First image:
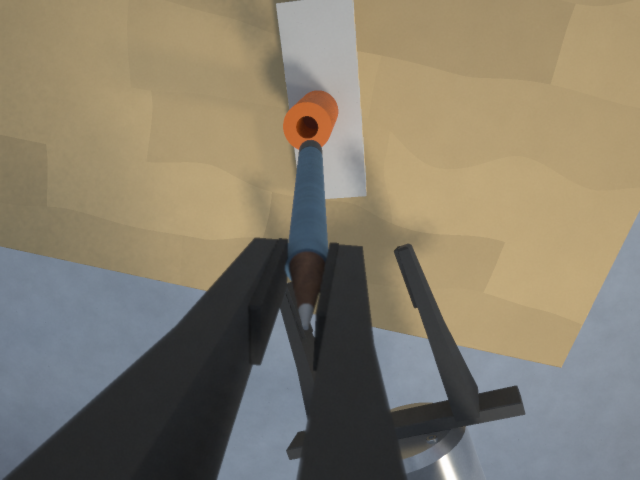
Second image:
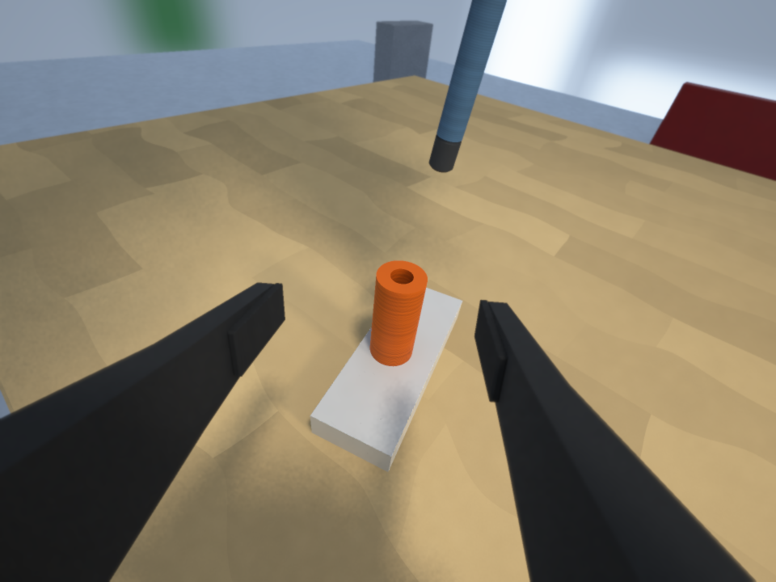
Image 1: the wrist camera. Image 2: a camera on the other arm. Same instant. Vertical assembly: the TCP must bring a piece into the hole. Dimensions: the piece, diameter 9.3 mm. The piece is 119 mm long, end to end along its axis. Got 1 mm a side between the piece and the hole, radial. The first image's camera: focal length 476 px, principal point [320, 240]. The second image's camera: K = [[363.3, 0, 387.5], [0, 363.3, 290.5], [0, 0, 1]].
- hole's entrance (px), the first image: [307, 127]
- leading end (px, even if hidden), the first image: [310, 150]
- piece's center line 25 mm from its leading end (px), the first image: [310, 168]
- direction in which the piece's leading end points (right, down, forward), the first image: [-0.01, -0.42, 0.91]
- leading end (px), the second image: [440, 167]
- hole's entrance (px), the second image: [402, 276]
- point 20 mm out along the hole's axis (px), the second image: [407, 241]
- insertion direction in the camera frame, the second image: [-0.09, 0.74, 0.67]
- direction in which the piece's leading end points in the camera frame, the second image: [-0.17, 0.68, 0.72]
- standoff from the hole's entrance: 56.2 mm
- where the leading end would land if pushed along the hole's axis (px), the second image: [418, 282]
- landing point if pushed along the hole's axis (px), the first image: [323, 125]
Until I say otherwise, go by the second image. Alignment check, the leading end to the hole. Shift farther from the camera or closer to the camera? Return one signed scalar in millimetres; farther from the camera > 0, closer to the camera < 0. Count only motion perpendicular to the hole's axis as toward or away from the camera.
2.3
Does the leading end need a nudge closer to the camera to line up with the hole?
no
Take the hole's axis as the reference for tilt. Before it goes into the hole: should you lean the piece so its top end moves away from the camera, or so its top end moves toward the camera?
away
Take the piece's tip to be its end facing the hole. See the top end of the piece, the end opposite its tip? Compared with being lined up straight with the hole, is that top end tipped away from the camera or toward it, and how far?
Toward the camera, 4 degrees.
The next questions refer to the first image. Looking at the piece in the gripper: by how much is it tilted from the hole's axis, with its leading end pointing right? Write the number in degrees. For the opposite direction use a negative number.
-6
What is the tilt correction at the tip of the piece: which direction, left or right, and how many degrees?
Right, 6°
